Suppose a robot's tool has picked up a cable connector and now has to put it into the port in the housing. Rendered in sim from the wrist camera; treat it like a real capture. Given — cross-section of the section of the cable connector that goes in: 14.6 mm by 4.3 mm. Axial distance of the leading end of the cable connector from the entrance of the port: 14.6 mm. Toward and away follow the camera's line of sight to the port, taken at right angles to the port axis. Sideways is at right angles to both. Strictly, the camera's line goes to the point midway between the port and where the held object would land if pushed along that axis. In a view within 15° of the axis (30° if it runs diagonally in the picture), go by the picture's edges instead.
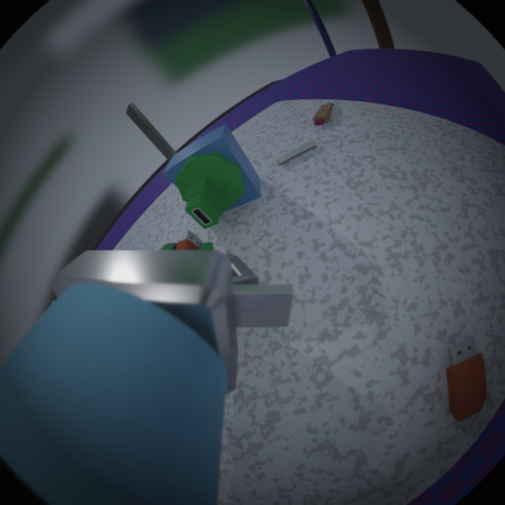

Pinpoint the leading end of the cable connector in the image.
(193, 235)

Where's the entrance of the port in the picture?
(201, 216)

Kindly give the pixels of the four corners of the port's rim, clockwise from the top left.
(192, 211), (198, 208), (211, 221), (205, 224)

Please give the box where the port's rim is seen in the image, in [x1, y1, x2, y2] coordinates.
[192, 208, 211, 224]

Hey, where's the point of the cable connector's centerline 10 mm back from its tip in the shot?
(190, 248)

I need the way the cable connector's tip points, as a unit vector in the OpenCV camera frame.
[0.00, -0.84, 0.55]

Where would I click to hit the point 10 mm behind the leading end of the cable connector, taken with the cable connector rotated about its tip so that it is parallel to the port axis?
(190, 247)

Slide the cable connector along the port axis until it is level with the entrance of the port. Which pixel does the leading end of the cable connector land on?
(196, 220)

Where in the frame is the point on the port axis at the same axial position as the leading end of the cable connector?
(198, 232)

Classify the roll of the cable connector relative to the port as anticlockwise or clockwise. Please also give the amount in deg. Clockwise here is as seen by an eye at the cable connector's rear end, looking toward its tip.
Anticlockwise, 2°

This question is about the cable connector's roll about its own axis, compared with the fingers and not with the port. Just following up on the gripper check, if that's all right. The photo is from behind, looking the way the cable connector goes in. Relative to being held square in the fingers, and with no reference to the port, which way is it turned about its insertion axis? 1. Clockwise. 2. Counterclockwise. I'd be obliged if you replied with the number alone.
2

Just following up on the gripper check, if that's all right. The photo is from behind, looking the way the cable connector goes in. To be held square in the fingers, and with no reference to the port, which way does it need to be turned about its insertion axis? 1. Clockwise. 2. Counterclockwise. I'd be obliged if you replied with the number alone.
1

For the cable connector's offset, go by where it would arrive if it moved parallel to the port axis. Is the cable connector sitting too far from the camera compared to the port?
Yes

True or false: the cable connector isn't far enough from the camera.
False
